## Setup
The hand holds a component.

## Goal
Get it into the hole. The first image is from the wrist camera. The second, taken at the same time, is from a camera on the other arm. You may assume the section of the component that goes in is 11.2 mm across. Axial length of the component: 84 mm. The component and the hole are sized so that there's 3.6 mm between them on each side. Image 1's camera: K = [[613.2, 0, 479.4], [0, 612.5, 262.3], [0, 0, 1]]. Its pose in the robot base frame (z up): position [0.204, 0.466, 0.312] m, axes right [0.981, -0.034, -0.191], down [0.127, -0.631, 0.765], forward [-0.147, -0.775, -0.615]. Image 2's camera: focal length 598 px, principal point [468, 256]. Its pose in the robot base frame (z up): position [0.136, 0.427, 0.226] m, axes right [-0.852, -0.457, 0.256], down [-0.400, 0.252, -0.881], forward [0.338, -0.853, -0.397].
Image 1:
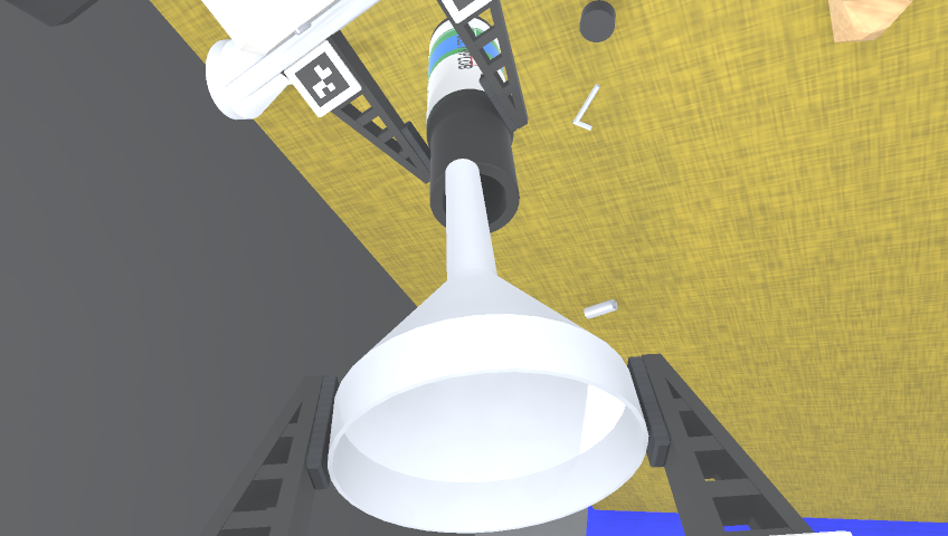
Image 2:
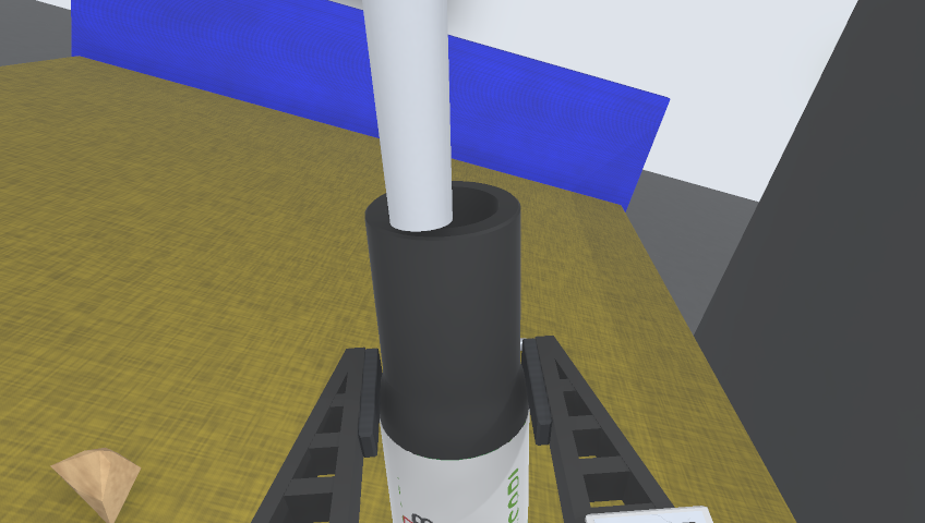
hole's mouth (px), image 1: [474, 201]
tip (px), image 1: [462, 172]
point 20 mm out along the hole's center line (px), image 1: [477, 247]
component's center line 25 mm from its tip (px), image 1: [468, 234]
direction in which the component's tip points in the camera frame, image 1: [-0.08, -0.69, 0.72]
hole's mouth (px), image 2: [442, 205]
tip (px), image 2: [421, 220]
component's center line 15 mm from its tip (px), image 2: [413, 114]
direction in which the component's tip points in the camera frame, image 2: [0.04, 0.92, 0.40]
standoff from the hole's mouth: 2.2 mm
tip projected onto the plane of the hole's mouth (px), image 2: [422, 234]
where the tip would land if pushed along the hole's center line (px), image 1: [462, 168]

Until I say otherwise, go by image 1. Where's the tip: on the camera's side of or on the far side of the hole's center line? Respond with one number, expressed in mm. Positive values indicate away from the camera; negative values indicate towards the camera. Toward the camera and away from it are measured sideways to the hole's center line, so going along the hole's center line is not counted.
-11.0

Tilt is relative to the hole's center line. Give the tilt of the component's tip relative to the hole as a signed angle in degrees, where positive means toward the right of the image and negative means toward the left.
-2°

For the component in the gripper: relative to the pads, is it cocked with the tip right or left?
left

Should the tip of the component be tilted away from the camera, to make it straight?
Yes

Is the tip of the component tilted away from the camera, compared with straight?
No

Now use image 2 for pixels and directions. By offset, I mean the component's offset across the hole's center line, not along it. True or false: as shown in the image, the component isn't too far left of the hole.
False

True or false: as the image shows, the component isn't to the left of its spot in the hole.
False
